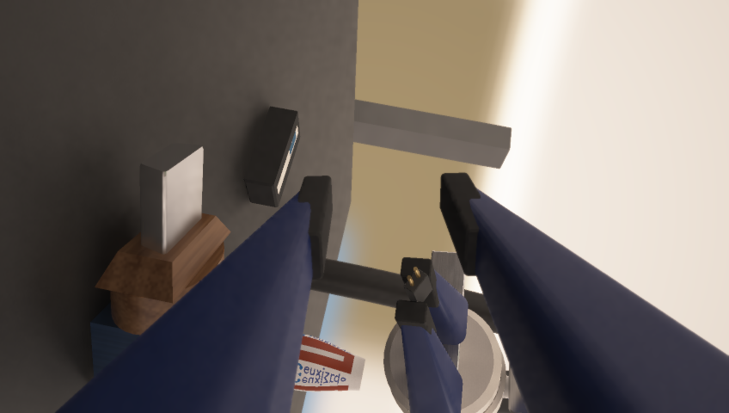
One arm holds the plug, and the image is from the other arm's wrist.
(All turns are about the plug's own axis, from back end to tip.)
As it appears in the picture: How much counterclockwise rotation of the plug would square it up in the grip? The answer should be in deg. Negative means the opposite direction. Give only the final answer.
30

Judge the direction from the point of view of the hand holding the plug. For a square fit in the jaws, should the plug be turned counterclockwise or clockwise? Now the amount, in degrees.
clockwise, 30°

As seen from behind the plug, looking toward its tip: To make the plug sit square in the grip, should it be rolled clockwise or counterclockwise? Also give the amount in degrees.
clockwise, 30°

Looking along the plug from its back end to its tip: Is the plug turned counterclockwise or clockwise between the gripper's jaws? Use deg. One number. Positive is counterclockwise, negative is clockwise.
30
